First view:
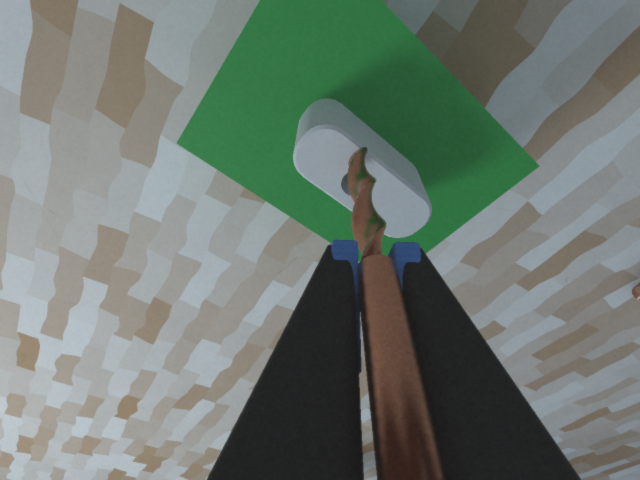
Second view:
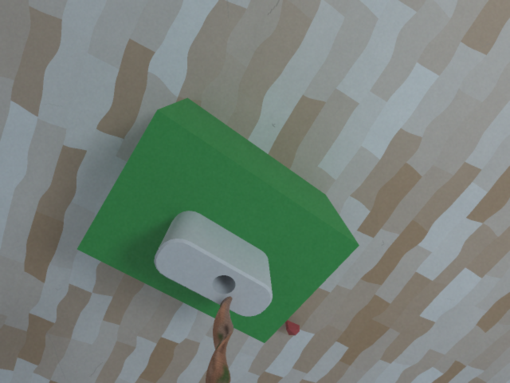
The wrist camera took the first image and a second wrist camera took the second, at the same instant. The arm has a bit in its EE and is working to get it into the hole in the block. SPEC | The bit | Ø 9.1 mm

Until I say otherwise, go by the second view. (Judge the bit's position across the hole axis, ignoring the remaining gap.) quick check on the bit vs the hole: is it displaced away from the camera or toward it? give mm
away from the camera, 11 mm
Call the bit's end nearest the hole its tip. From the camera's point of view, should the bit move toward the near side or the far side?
Toward the near side.
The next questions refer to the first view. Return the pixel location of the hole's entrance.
[356, 183]
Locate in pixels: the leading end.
[357, 156]
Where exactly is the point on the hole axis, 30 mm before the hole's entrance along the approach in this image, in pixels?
[362, 232]
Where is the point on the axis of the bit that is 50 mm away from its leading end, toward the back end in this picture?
[373, 249]
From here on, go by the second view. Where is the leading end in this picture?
[226, 302]
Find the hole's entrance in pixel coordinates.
[223, 284]
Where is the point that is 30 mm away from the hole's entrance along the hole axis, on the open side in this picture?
[218, 338]
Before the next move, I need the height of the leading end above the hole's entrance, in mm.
0 mm
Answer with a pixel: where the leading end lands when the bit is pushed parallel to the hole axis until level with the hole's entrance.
[226, 302]
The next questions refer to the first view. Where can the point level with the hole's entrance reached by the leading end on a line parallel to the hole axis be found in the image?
[357, 156]
